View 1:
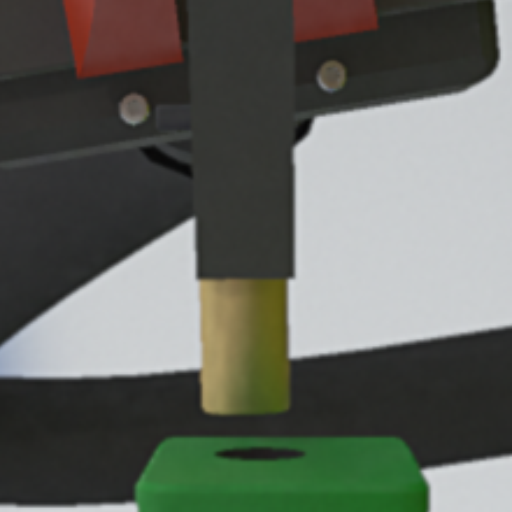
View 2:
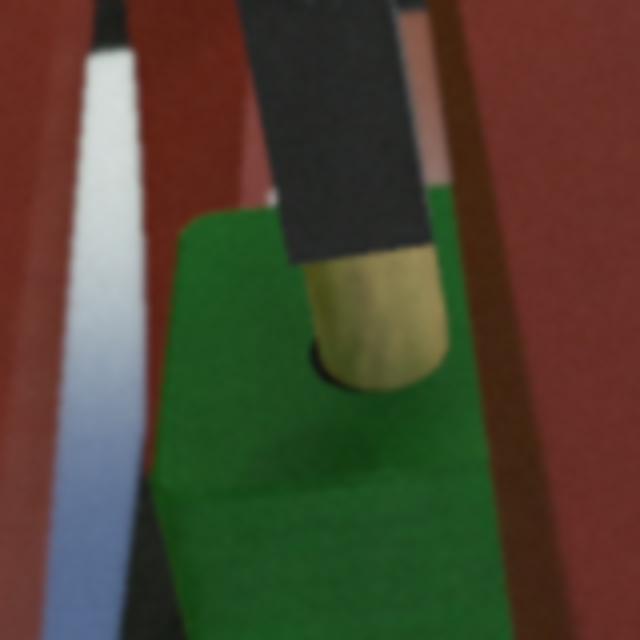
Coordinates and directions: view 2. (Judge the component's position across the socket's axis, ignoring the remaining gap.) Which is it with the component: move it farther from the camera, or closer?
Move it farther from the camera, 5.0 mm.
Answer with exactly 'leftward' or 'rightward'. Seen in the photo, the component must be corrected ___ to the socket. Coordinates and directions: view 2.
leftward
